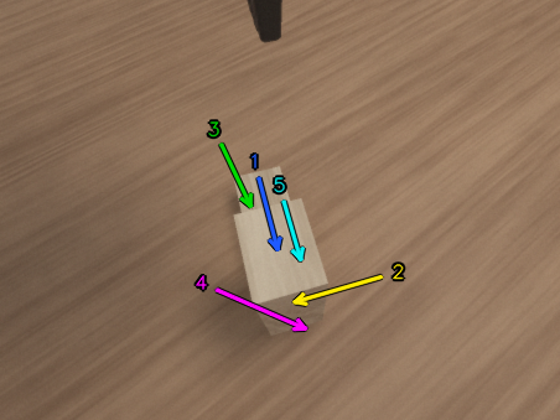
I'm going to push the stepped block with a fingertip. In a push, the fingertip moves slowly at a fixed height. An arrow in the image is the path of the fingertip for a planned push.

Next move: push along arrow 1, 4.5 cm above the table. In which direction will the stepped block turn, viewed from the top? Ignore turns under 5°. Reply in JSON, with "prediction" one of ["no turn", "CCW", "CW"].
{"prediction": "no turn"}
